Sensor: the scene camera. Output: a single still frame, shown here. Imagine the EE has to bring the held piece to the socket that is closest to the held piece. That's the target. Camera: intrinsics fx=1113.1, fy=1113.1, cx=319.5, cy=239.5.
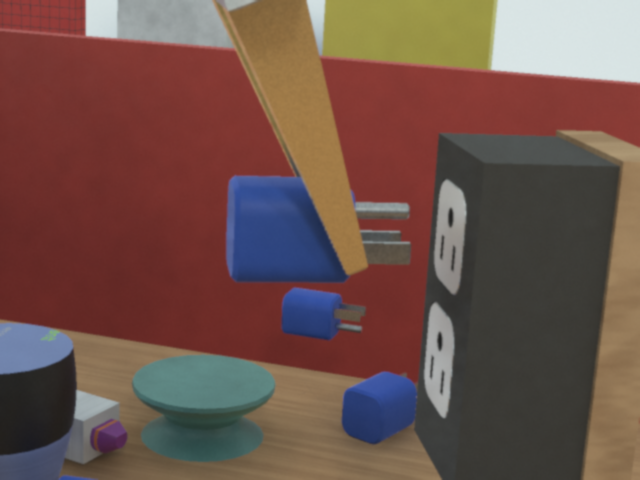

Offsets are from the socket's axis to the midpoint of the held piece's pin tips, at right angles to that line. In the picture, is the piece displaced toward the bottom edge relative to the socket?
No
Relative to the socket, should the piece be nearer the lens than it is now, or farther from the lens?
Farther
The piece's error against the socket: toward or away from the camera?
Toward
